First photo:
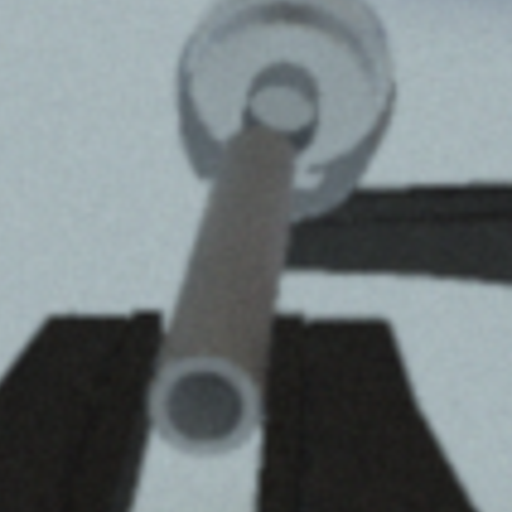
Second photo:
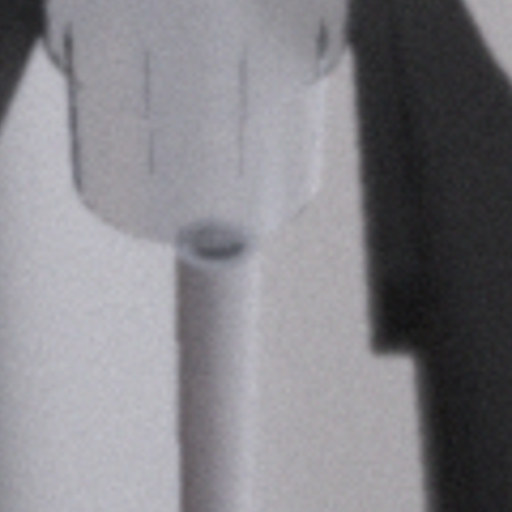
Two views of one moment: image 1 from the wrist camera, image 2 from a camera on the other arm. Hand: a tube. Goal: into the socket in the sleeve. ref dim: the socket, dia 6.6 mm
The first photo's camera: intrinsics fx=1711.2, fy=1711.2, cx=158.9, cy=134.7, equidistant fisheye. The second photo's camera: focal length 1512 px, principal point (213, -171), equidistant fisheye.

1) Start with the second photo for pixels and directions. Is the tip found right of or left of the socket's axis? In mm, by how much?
Right, 1 mm
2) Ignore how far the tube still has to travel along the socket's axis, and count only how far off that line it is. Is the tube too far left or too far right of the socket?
right
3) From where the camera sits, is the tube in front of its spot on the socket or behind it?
behind
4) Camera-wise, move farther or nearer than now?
Nearer
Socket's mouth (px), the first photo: (279, 123)
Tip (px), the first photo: (258, 161)
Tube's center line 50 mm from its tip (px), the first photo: (205, 403)
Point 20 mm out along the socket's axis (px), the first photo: (267, 187)
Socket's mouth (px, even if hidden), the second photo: (196, 171)
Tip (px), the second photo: (216, 242)
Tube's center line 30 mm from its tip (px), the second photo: (215, 499)
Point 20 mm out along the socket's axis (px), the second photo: (198, 370)
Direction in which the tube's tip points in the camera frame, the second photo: [0.00, -0.91, -0.42]
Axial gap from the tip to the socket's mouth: 8 mm
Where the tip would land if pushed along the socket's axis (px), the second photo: (216, 160)
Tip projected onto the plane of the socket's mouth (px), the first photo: (263, 138)
